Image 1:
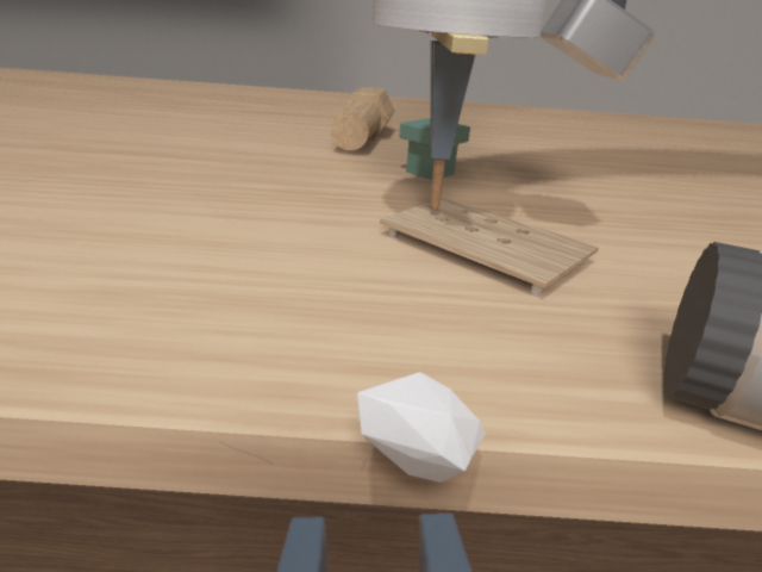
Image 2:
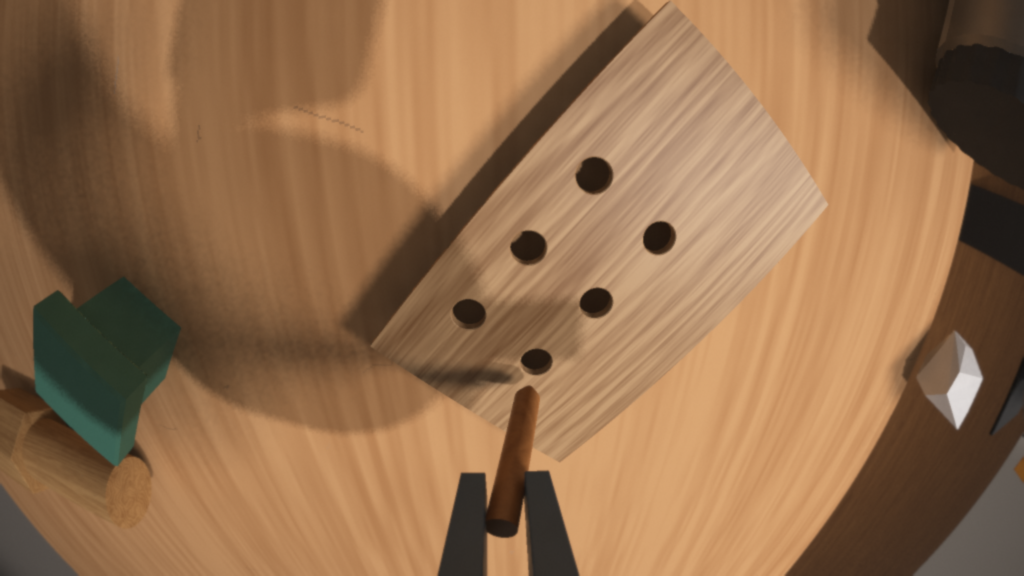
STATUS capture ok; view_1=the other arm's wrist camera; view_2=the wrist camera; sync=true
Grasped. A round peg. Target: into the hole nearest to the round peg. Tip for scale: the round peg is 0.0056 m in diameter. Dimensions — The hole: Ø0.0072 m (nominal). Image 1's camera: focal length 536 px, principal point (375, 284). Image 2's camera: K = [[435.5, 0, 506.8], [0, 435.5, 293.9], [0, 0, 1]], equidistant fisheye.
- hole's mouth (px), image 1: (441, 218)
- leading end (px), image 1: (434, 209)
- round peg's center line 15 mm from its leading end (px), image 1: (437, 181)
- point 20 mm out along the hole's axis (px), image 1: (446, 182)
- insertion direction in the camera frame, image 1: [-0.07, 0.88, 0.47]
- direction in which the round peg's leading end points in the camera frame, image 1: [-0.07, 0.95, 0.30]
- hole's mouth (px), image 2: (536, 362)
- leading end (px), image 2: (529, 388)
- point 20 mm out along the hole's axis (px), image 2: (544, 421)
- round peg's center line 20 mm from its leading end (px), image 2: (516, 452)
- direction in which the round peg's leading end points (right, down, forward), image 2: [0.16, -0.42, 0.89]
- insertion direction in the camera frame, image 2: [-0.02, -0.43, 0.90]
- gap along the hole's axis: 4.1 mm
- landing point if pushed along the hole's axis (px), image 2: (527, 378)
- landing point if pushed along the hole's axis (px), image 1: (433, 216)

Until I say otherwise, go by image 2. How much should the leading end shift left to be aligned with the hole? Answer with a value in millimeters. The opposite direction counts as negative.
-2.3

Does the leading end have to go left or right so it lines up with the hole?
right

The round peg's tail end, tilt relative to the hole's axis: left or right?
left

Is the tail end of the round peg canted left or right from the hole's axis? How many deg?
10° left

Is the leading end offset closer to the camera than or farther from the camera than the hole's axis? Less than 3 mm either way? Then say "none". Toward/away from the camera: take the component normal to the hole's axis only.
farther

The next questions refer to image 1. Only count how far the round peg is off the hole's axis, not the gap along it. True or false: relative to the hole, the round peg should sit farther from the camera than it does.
False

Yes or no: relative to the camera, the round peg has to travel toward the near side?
Yes
